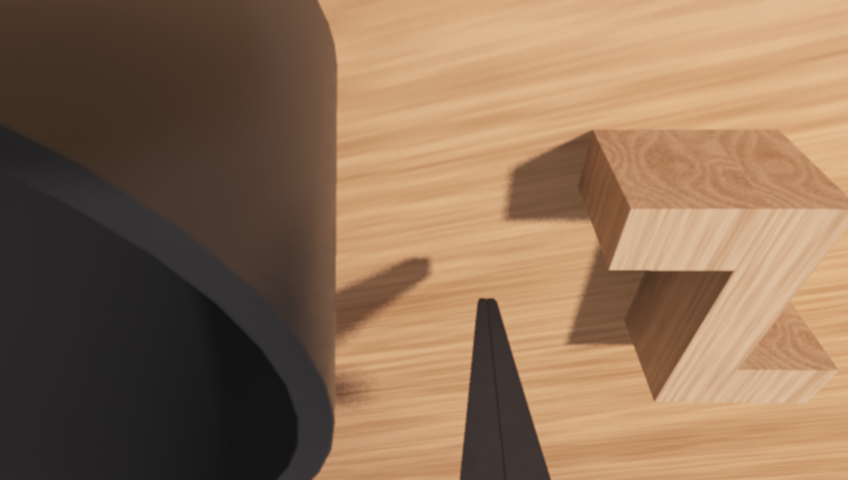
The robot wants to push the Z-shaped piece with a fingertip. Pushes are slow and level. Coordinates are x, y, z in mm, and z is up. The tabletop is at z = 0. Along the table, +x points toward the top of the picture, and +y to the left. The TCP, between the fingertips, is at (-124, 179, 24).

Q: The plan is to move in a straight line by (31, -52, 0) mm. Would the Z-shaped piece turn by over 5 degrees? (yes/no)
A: yes

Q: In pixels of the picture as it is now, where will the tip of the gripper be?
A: (753, 208)

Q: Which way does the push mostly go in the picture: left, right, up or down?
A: right

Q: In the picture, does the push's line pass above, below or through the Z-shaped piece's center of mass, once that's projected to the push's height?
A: Above it
